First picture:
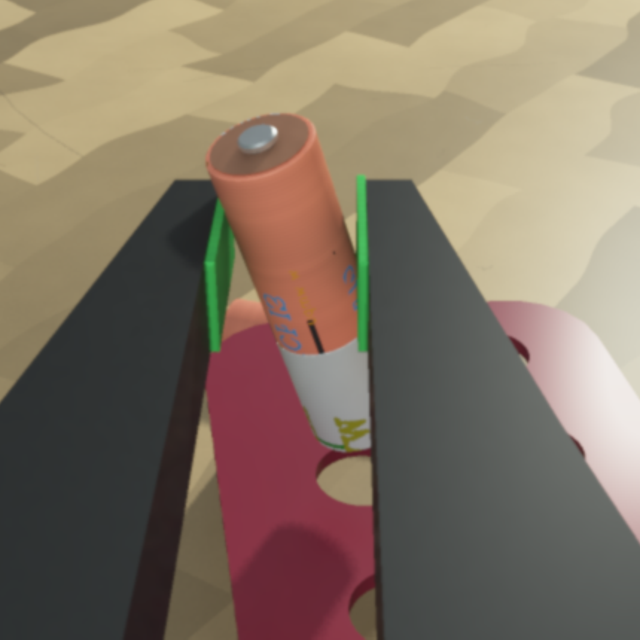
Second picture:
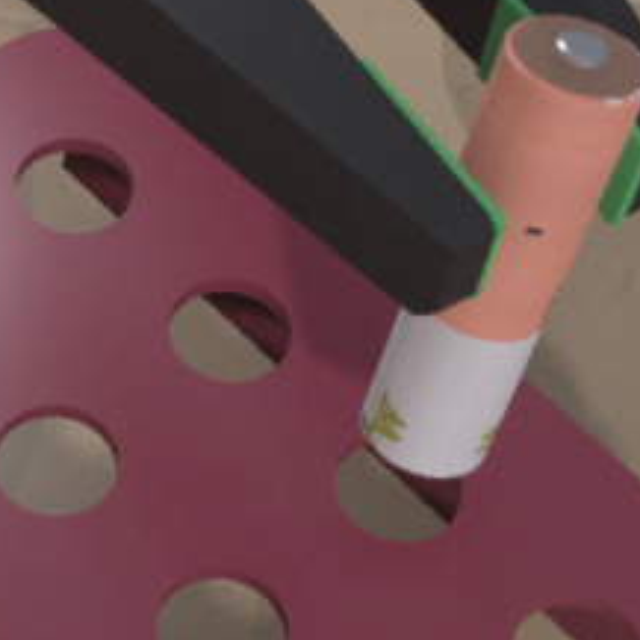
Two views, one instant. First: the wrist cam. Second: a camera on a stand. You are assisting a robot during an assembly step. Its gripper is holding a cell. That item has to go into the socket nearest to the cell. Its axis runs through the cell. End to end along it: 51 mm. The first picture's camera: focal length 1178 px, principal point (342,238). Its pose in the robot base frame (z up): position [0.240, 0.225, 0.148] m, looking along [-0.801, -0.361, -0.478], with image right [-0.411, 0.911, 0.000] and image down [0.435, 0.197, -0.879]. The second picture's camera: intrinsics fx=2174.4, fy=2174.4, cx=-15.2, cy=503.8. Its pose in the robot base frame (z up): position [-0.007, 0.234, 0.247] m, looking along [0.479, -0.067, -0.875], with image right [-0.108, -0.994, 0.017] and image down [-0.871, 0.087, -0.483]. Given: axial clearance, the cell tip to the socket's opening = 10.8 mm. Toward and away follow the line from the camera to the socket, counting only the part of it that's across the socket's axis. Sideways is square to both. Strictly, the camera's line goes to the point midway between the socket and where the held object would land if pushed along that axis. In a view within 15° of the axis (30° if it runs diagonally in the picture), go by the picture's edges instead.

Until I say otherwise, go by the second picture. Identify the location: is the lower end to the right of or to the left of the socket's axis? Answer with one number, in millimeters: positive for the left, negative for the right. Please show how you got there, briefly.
Lower end at (422,433), socket at (398,485)
Gap along the axis ≈ 10.8 mm
Pushed straight in, it lands at (404,481)
Its miss has a component of 4.5 px to the right
Scale that way ≈ 8.83 px/mm
Offset = 4.5 / 8.83 = 0.5 mm
So: -0.5
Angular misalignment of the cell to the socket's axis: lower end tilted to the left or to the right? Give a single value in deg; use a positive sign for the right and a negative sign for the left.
-2
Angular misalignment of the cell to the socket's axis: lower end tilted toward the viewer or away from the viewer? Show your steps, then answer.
Lower end at (422,433)
50 mm back along its center line: (579,55)
If it were straight, that would be at (529,151)
The difference has a component of 123.2 px away from the viewer
At about 8.32 px/mm, that's 123.2 / 8.32 = 14.8 mm
Its top leans asin(14.8 / 50) = 17° that way, so its lower end points toward the viewer
So: Toward
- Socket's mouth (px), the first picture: (363,473)
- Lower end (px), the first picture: (358,416)
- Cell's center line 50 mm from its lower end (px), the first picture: (259,143)
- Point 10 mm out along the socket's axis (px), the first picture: (364,420)
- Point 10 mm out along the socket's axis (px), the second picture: (414,441)
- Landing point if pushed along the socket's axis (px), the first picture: (357,473)
